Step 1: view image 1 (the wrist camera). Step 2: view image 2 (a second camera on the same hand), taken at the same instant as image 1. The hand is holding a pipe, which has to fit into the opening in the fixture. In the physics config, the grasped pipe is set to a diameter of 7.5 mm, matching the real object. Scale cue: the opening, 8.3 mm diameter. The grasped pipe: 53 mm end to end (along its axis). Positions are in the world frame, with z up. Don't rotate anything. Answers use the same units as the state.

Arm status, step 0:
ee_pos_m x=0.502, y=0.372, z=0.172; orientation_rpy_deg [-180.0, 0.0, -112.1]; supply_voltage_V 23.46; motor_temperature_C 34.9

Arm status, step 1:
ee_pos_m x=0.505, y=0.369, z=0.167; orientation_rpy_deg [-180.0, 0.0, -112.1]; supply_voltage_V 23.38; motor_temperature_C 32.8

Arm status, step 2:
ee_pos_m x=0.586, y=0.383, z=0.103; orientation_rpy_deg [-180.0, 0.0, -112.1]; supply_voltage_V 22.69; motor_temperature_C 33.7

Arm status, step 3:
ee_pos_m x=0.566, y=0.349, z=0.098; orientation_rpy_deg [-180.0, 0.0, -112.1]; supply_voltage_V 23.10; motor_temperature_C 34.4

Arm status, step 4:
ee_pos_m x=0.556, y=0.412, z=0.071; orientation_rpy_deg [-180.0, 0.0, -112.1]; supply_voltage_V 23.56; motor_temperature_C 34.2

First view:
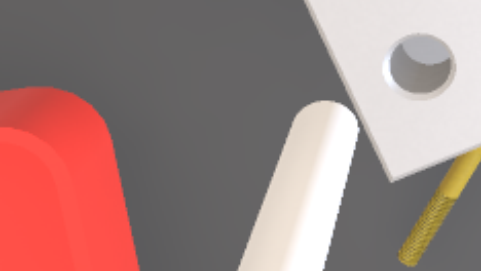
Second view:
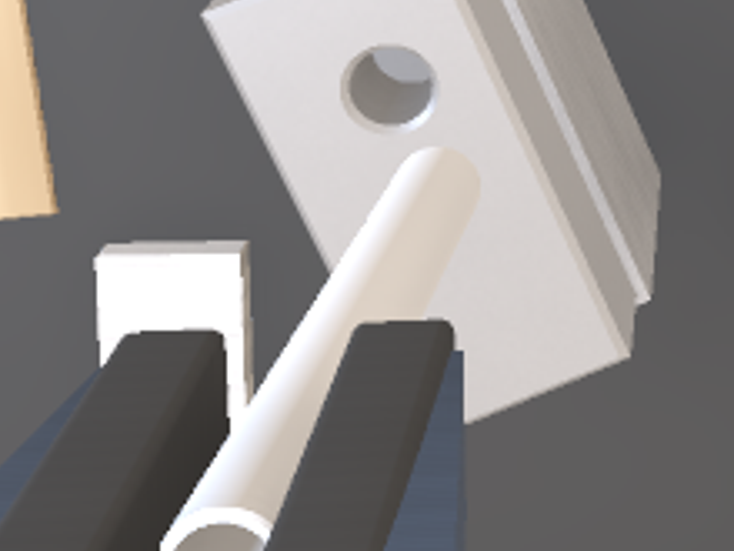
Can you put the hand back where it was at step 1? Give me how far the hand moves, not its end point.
x=-0.051, y=-0.043, z=0.096
